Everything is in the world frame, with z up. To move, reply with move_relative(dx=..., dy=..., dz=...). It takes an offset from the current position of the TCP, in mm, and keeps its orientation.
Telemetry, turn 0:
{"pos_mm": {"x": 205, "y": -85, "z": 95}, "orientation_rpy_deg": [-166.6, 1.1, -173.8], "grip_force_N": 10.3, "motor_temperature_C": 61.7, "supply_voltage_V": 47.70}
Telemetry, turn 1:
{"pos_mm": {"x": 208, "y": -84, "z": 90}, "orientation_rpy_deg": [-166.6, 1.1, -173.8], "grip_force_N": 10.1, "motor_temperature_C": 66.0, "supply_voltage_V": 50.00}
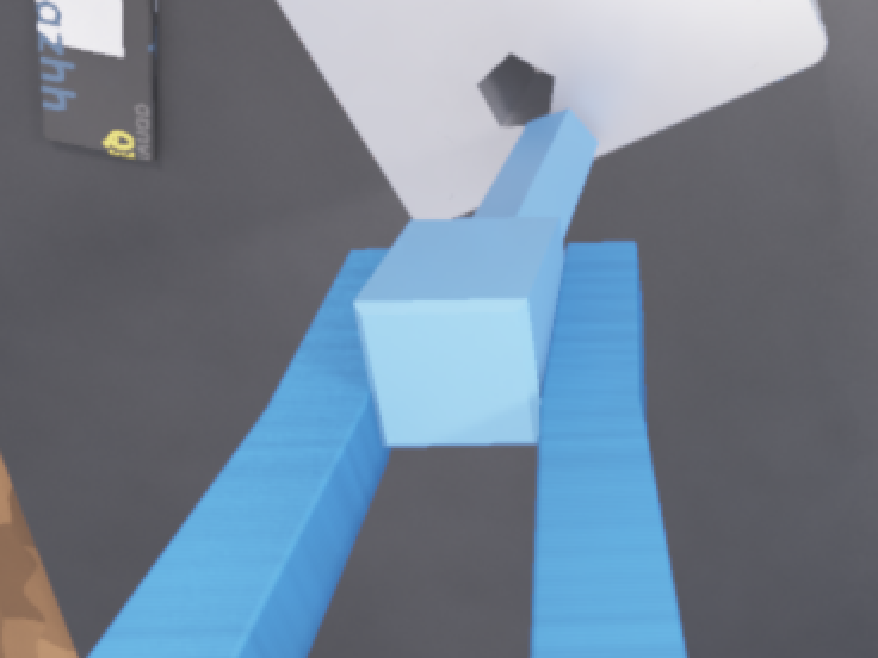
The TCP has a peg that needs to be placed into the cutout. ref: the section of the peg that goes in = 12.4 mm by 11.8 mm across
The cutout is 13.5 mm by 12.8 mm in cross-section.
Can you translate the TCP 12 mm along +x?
move_relative(dx=12, dy=0, dz=0)
